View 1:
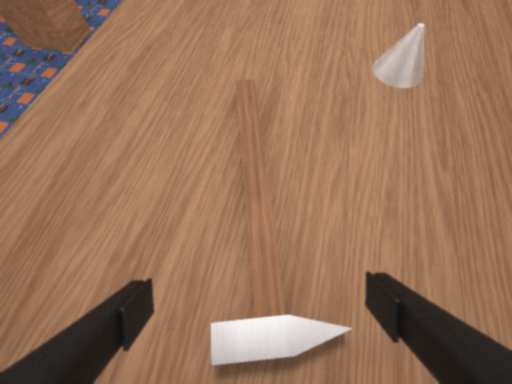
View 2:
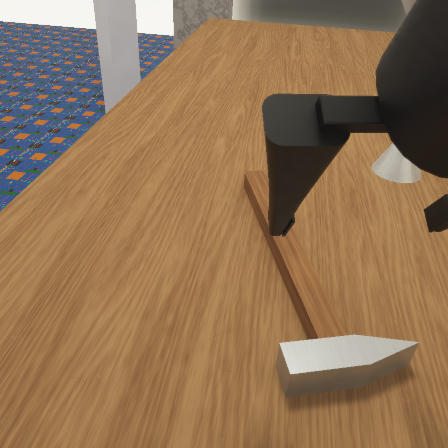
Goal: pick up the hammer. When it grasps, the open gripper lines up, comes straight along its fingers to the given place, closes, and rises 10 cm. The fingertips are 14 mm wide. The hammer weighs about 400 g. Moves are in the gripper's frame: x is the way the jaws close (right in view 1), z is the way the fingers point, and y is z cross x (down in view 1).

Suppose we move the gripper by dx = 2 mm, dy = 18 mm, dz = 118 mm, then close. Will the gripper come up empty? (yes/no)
no
